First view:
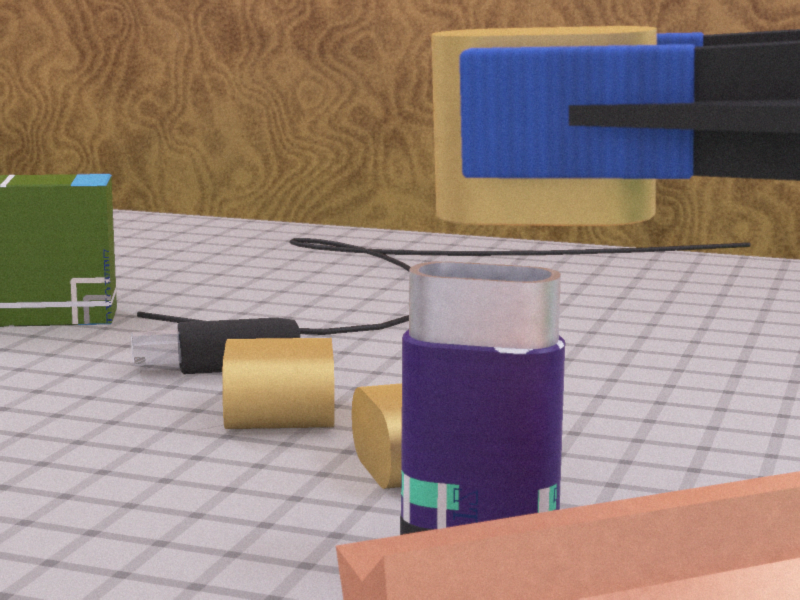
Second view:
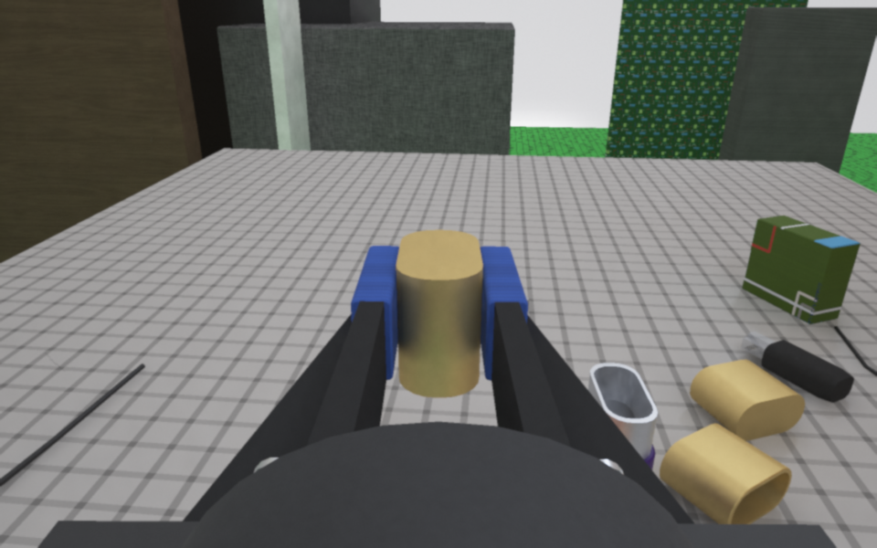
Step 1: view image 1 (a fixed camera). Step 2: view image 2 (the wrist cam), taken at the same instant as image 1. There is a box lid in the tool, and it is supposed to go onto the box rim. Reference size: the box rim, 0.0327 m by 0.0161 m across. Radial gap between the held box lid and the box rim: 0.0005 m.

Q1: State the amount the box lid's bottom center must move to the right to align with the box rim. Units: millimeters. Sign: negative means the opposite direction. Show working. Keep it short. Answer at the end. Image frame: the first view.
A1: Bottom at (544, 214), box rim at (484, 271)
Gap along the axis ≈ 24.1 mm
Pushed straight on, it lands at (540, 350)
Its miss has a component of 57.4 px to the right
Scale that way ≈ 5.14 px/mm
Offset = 57.4 / 5.14 = 11.2 mm
Answer: -11.2

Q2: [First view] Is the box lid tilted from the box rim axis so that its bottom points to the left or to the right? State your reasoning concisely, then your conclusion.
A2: Bottom at (544, 214)
30 mm back along its center line: (542, 37)
If it were straight, that would be at (550, 37)
The difference has a component of 7.1 px to the left
At about 6.03 px/mm, that's 7.1 / 6.03 = 1.2 mm
Its back end leans asin(1.2 / 30) = 2° that way, so its bottom points to the right
Answer: Right

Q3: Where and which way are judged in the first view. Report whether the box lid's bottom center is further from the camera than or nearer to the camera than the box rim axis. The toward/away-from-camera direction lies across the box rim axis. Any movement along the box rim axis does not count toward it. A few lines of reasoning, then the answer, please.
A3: The first view: bottom at (544, 214), box rim at (484, 271)
The second view: bottom at (439, 360), box rim at (622, 390)
Let g be the gap along the axis, d the offset away from the first view's camera, and s the offset to the right in the first view
s ≈ 11.2 mm
In the first view it looks 10.0 mm out along the axis: 0.98 g + 0.22 d = 10.0
In the second view it looks -47.8 mm across the axis (right is positive): 0.87 d + 0.48 s = -47.8
Solving: g = 23.9 mm, d = -61.1 mm
Answer: Nearer

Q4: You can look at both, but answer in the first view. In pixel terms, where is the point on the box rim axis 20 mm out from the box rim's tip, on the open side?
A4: (486, 179)

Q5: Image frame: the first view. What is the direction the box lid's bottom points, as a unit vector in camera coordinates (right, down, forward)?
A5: [0.03, 0.97, 0.23]

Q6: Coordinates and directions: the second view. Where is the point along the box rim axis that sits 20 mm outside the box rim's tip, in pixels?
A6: (630, 335)

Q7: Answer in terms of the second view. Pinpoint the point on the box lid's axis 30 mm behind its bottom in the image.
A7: (439, 255)

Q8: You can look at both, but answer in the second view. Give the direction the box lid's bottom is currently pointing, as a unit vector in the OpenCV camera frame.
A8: [0.00, 0.93, 0.37]

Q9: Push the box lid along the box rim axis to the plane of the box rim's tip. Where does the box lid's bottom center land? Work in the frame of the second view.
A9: (438, 432)

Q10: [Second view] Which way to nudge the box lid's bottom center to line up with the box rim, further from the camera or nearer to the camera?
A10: Further

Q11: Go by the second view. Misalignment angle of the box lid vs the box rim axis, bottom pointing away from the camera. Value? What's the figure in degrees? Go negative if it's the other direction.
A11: -2
